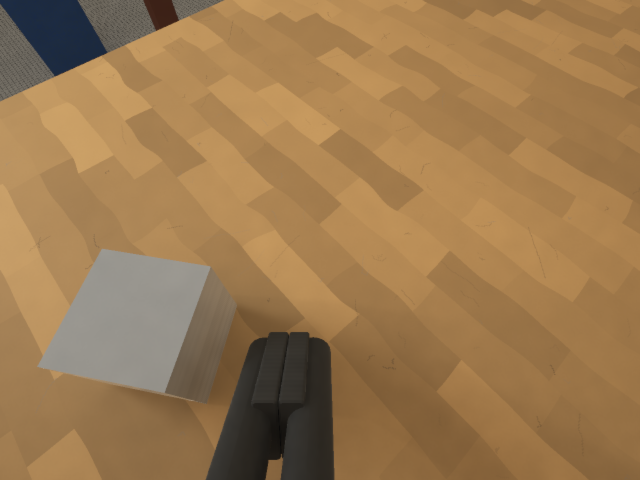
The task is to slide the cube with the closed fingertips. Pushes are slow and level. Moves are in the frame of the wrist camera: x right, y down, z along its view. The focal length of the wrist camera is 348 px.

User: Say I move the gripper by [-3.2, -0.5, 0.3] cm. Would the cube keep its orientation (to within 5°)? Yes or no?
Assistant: Yes

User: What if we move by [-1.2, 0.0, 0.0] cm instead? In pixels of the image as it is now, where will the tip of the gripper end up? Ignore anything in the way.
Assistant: [252, 356]

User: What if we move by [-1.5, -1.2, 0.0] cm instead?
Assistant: [244, 319]

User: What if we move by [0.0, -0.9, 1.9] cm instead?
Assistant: [294, 316]
